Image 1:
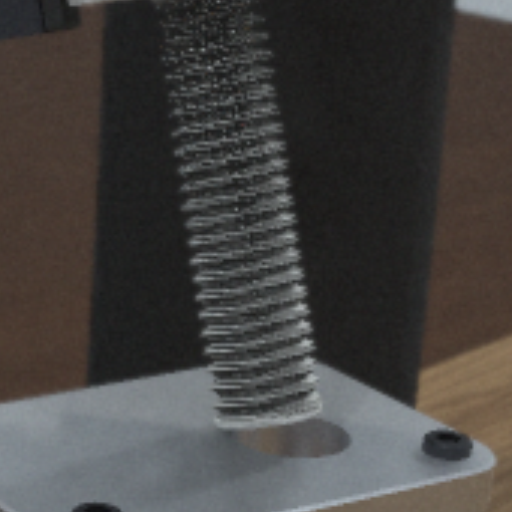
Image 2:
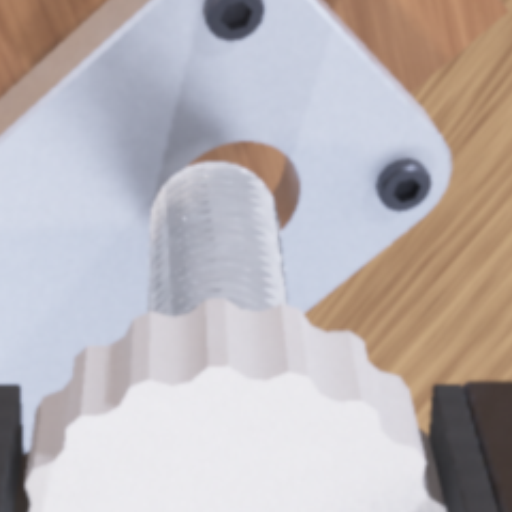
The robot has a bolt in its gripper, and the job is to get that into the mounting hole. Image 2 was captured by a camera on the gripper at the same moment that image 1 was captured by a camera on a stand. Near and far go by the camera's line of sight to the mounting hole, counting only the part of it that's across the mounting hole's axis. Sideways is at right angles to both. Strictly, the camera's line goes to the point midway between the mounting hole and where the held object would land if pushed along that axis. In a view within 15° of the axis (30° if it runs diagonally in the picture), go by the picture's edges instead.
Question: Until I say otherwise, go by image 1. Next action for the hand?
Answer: Tilt the bolt's back end 14° right and 12° towards the camera, pivoting on its tip. Shift the bolt 0.25 cm right and 0.05 cm away from the camera. Then guide it straight in.
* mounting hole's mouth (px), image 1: (291, 434)
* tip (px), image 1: (269, 418)
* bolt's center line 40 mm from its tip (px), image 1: (213, 41)
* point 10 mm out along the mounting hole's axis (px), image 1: (299, 346)
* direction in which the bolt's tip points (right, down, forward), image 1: [0.16, 0.98, 0.13]
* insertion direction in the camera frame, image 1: [-0.05, 0.93, 0.35]
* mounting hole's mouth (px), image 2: (234, 200)
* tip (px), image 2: (214, 219)
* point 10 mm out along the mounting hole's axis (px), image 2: (264, 262)
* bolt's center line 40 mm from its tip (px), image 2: (224, 440)
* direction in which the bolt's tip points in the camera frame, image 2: [0.00, -0.50, 0.87]
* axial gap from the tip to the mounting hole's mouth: 0.18 cm
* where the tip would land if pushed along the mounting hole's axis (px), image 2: (209, 208)
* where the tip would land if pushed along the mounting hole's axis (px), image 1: (267, 434)
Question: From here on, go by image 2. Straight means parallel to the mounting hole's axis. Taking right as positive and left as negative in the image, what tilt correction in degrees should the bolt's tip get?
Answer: -8°
